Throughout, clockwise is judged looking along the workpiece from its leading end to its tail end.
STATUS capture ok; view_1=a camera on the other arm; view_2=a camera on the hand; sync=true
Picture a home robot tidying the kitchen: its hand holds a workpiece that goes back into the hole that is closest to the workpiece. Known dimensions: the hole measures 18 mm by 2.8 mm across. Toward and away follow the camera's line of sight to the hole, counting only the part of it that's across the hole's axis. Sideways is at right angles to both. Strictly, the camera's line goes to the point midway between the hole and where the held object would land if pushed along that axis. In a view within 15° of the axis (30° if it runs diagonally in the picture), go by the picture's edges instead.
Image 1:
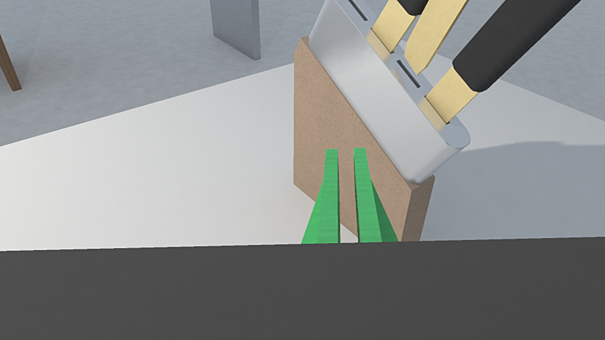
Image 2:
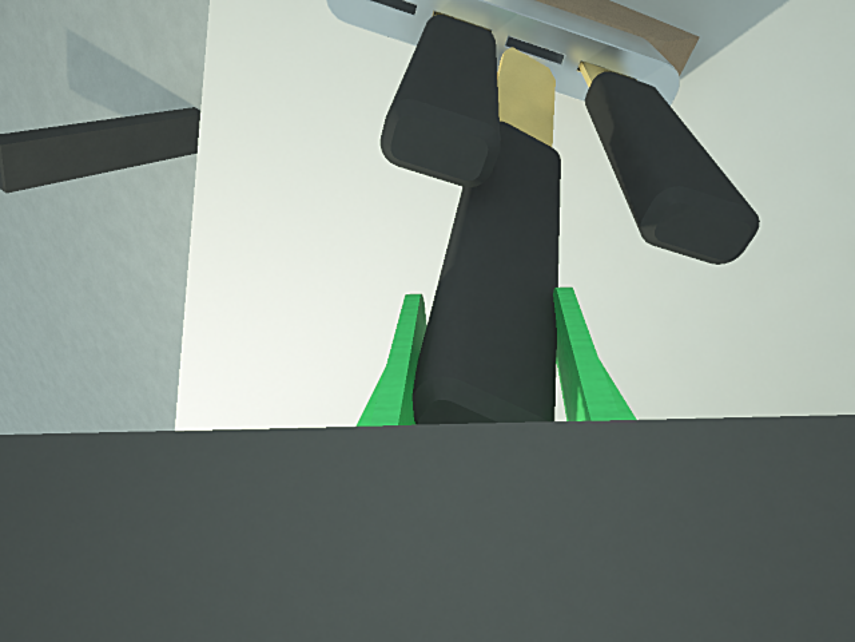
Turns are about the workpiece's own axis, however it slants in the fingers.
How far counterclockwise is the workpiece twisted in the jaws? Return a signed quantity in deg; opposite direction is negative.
30.7
